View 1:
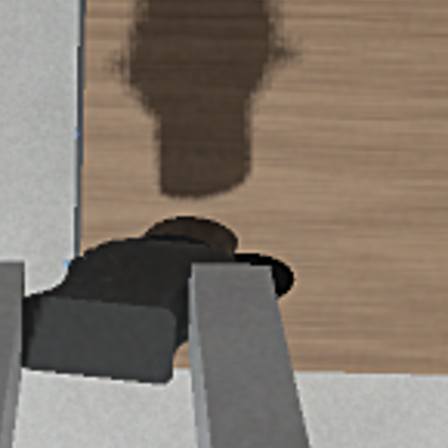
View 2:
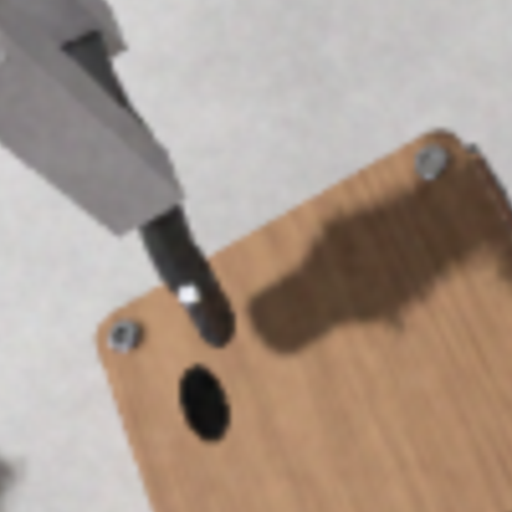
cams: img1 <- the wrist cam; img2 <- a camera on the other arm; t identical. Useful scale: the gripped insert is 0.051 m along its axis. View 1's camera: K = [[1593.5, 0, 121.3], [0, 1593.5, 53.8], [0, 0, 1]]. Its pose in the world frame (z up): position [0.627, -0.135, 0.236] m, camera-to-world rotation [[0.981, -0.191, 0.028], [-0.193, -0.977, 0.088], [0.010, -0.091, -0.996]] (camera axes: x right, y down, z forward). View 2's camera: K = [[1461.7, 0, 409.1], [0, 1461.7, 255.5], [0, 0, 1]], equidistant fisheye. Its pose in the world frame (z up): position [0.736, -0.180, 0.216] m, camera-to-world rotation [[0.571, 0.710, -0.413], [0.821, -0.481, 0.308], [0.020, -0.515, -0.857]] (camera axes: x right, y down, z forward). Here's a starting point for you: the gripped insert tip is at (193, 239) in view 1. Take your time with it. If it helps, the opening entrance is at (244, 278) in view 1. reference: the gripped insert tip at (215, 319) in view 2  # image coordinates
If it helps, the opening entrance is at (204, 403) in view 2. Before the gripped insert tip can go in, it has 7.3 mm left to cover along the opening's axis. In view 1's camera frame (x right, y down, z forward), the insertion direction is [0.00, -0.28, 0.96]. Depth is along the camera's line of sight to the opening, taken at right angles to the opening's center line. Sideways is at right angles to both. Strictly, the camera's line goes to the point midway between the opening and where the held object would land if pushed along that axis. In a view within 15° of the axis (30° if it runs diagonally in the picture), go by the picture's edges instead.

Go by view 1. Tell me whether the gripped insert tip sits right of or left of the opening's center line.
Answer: left
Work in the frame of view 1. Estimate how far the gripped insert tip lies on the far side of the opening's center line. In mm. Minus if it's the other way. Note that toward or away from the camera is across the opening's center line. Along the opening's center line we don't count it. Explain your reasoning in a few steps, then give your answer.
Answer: View 1: leading end at (193, 239), opening at (244, 278)
View 2: leading end at (215, 319), opening at (204, 403)
Let g be the gap along the axis, d the offset away from view 1's camera, and s the offset to the right in view 1
s ≈ -6.0 mm
In view 1 it looks -6.2 mm out along the axis: 0.42 g + 0.91 d + 0.03 s = -6.2
In view 2 it looks -11.5 mm across the axis (down is positive): 0.92 d + 0.39 s = -11.5
Solving: g = 7.2 mm, d = -10.0 mm
=> -10.0
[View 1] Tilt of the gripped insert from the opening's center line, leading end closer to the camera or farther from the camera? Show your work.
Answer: Leading end at (193, 239)
50 mm back along its center line: (97, 337)
If it were straight, that would be at (215, 434)
The difference has a component of 101.0 px closer to the camera
At about 8.99 px/mm, that's 101.0 / 8.99 = 11.2 mm
Its back end leans asin(11.2 / 50) = 13° that way, so its leading end points farther from the camera
=> farther
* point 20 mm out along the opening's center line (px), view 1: (256, 345)
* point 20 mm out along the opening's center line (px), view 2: (141, 364)
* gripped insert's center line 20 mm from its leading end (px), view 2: (167, 233)
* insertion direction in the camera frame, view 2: [0.32, 0.36, 0.87]
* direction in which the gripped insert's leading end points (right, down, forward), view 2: [0.24, 0.63, 0.74]
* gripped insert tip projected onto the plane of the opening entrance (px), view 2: (236, 335)
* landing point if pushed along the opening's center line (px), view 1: (191, 218)
